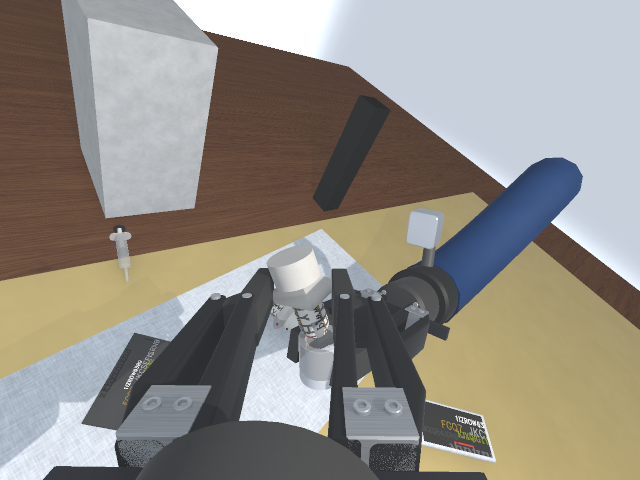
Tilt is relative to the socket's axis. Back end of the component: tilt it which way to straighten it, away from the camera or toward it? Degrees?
Toward the camera, 4°
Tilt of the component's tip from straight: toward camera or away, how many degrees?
Toward, 4°
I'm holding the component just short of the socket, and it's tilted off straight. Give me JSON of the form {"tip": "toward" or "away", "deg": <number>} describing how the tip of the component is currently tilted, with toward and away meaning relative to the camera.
{"tip": "toward", "deg": 4}
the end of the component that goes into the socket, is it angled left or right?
right
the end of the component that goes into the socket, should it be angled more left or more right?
left
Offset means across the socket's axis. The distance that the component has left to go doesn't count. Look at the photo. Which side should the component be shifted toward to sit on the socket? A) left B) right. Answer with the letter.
B
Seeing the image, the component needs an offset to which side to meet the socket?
The right
